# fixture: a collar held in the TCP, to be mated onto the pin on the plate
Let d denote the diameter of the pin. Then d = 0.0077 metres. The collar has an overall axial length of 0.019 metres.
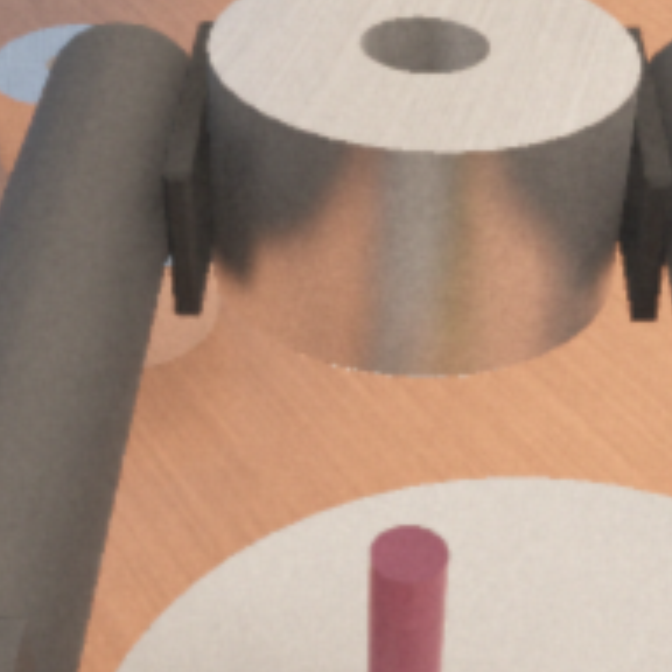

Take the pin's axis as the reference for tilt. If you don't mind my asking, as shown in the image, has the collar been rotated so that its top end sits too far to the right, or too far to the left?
Its top end sits 2° too far to the right.

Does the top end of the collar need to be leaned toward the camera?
Yes

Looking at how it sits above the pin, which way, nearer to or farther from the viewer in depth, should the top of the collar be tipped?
Toward the viewer

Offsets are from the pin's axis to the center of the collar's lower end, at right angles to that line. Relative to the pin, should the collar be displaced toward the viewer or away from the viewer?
Away from the viewer

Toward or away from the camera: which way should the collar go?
Away from the camera
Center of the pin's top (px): (409, 553)
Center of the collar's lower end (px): (412, 257)
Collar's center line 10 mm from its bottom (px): (419, 149)
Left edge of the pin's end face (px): (368, 551)
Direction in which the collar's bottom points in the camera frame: [-0.01, 0.87, 0.49]
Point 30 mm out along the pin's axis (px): (417, 304)
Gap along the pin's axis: 37 mm
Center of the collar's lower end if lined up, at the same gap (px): (419, 238)
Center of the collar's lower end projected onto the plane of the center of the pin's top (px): (403, 572)
